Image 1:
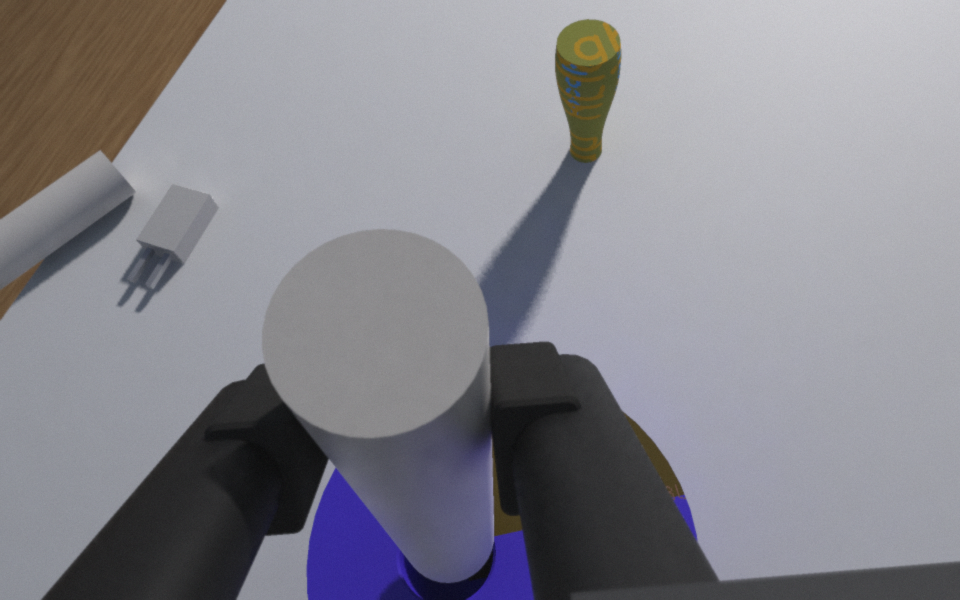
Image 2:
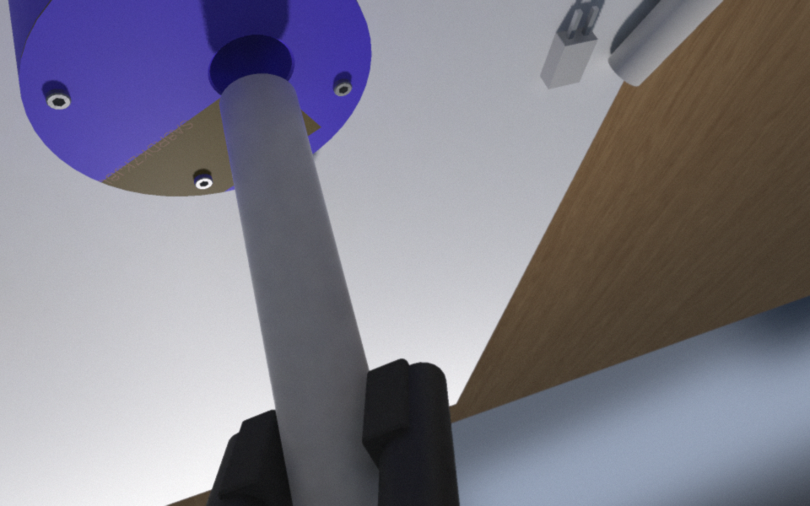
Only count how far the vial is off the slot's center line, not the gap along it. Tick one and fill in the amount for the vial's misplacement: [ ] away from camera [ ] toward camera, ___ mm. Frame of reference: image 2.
Away from camera, 2.9 mm
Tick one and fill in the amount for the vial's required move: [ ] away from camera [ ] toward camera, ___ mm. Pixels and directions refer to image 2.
Toward camera, 2.9 mm
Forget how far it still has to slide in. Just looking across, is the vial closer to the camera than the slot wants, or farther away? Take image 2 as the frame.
farther away
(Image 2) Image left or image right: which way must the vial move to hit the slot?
Image right
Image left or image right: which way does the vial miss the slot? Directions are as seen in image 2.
Image left
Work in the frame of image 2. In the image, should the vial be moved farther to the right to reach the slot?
Yes
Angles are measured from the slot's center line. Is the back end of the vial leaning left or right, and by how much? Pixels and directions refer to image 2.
Left, 5°
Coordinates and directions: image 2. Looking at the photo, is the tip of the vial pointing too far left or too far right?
It's pointing too far right.
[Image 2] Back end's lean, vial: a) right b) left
b
